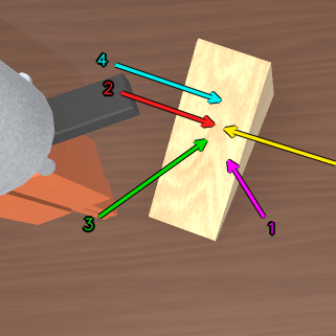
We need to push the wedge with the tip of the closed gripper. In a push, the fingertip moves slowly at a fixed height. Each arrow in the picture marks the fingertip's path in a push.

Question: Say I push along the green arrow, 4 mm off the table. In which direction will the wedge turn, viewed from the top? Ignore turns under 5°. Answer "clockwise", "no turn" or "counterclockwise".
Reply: counterclockwise
